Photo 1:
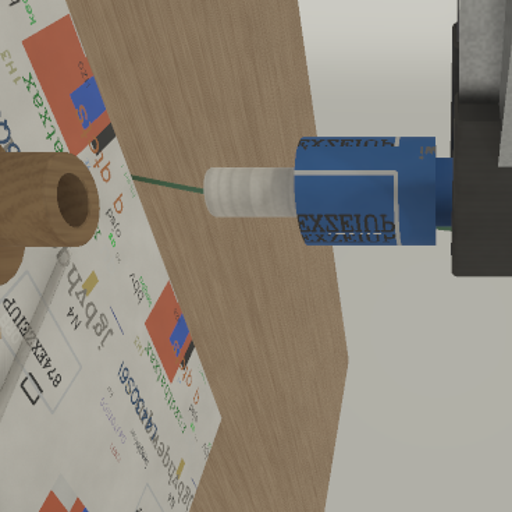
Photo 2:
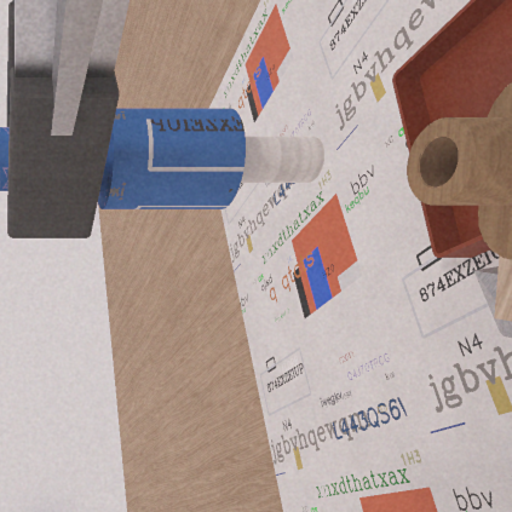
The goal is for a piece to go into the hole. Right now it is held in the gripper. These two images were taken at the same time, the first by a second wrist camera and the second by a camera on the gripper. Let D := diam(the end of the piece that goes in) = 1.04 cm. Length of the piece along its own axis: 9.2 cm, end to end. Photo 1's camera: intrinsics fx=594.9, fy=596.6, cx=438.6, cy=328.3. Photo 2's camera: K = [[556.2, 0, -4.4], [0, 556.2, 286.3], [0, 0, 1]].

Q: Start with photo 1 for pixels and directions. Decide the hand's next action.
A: Move the piece 1.6 mm down in the image. Then slide it straight in.

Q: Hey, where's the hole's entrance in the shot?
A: (74, 200)

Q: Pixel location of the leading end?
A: (212, 192)

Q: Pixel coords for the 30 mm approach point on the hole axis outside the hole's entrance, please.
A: (214, 200)

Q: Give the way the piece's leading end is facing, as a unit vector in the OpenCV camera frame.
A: [-1.00, 0.00, 0.00]

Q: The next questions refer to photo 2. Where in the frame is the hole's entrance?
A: (437, 162)

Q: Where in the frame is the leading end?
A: (311, 159)

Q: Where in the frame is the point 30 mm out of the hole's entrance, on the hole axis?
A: (307, 162)

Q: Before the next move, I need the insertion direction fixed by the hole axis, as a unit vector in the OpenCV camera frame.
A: [1.00, 0.00, 0.00]

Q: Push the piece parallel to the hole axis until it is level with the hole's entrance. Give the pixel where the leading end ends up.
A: (442, 159)

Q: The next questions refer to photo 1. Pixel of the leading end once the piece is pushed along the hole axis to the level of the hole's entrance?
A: (72, 192)
